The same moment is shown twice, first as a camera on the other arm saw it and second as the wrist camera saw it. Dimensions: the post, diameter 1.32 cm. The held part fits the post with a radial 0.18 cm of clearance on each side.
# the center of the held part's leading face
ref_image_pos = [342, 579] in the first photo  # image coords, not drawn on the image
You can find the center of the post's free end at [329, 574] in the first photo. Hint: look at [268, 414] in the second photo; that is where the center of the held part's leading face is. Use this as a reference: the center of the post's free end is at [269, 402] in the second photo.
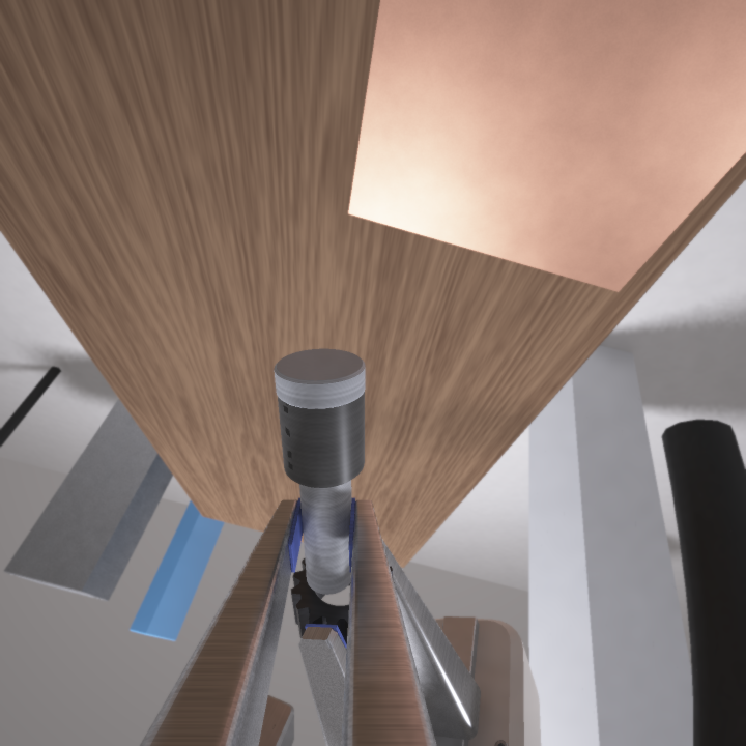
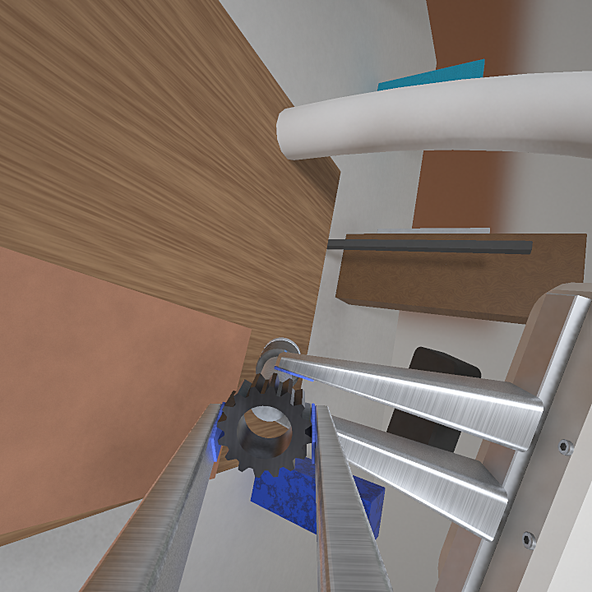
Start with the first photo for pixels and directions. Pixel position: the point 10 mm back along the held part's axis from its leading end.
[344, 604]

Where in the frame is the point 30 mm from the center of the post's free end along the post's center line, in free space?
[333, 645]

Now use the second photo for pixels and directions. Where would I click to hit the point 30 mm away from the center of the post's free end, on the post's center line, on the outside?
[257, 447]

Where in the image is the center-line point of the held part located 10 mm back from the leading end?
[265, 428]

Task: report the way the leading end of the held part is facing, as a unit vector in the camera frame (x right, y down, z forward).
[0.03, -0.10, 0.99]

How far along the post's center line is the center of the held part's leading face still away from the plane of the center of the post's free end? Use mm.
0.7 mm

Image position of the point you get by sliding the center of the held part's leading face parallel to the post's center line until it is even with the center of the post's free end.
[269, 413]

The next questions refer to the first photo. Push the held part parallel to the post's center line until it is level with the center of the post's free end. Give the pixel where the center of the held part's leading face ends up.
[342, 577]

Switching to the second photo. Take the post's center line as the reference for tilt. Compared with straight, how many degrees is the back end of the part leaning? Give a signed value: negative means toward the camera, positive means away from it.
+2°

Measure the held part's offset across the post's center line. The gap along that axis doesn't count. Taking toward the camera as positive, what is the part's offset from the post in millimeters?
-3.8 mm
